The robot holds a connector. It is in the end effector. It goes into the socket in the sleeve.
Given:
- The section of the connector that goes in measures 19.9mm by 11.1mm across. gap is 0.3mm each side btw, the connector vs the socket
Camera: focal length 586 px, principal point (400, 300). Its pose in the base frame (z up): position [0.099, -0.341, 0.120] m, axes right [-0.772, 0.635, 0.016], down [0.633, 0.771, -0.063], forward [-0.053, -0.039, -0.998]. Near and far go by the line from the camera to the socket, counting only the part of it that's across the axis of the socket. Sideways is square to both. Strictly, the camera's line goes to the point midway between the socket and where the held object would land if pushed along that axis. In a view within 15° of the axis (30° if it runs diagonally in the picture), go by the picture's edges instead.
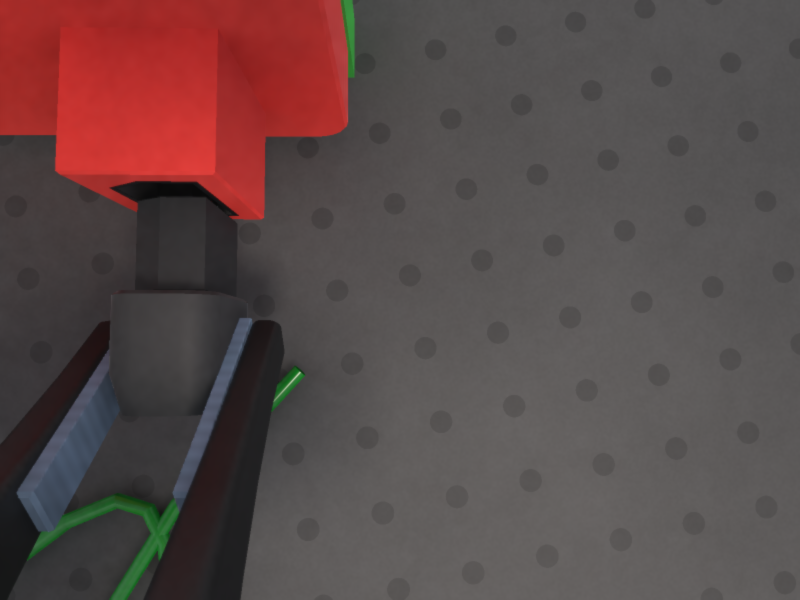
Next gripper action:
Move the connector 1.9 mm left and 6.0 mm toward the camera. Then push it straight in.
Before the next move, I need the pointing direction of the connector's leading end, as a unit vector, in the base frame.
[-0.64, -0.77, 0.00]
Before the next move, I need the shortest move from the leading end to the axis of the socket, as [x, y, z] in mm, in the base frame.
[-0.2, 0.1, 6.2]
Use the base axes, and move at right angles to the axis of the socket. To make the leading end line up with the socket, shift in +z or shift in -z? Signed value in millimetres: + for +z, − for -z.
+6.2
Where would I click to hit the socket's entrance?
(176, 200)
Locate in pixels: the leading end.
(189, 210)
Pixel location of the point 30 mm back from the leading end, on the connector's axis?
(184, 396)
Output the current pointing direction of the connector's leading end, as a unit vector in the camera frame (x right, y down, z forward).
[0.00, -1.00, 0.06]
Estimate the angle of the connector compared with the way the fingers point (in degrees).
52°
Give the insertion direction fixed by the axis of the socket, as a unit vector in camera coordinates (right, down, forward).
[0.00, -1.00, 0.06]
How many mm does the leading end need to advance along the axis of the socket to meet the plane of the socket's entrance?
0.2 mm
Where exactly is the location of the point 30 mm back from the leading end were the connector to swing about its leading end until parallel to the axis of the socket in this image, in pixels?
(184, 396)
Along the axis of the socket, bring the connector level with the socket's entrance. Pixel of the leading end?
(189, 209)
